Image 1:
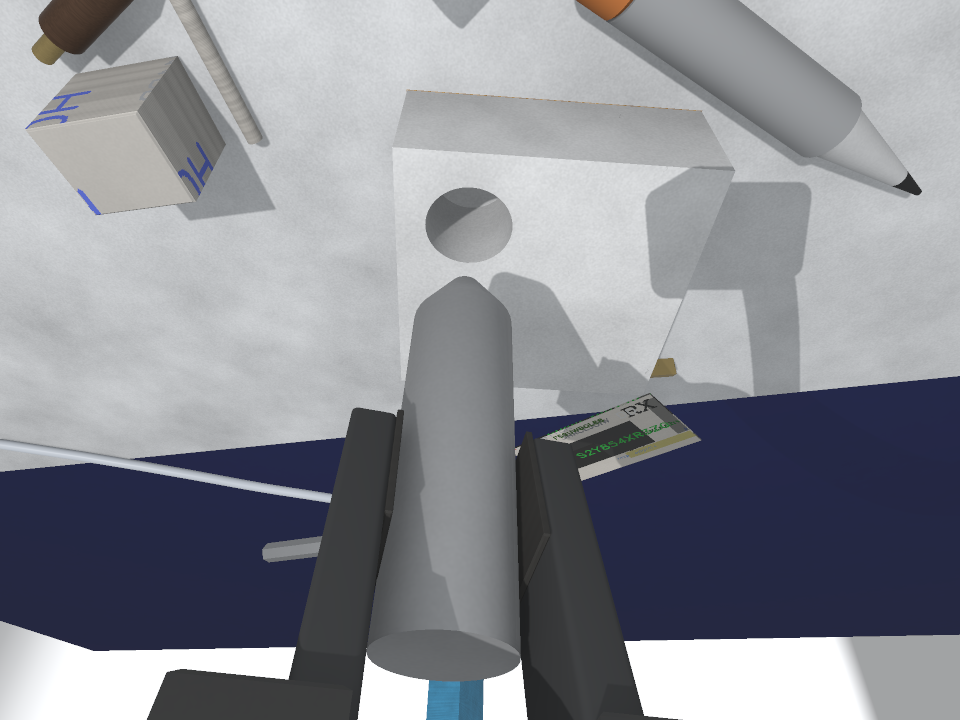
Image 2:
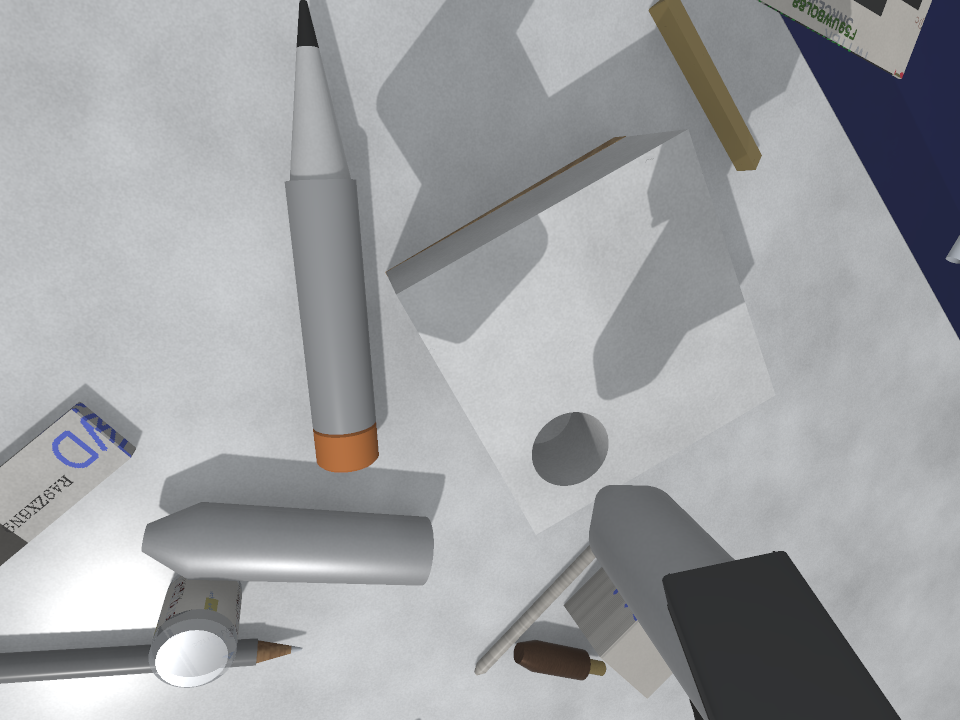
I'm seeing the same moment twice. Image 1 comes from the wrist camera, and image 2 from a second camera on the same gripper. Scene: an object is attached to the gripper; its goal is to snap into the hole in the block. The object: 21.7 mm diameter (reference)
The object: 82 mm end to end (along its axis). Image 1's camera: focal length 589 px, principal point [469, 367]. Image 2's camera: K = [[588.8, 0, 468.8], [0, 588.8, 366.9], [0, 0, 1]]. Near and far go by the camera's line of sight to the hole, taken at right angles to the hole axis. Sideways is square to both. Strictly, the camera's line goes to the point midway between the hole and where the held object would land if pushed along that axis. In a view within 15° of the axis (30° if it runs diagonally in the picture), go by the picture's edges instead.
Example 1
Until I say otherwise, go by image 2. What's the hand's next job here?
It's lined up and straight, so guide it straight in.
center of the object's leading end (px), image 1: [464, 288]
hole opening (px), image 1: [468, 227]
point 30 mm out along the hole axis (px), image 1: [464, 298]
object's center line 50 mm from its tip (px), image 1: [454, 465]
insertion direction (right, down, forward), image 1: [0.03, -0.72, 0.69]
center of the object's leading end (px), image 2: [609, 498]
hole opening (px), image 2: [570, 449]
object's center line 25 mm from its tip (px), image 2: [660, 560]
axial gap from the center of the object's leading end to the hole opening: 2.69 cm
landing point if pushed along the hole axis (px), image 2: [569, 450]
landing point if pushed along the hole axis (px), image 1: [468, 225]
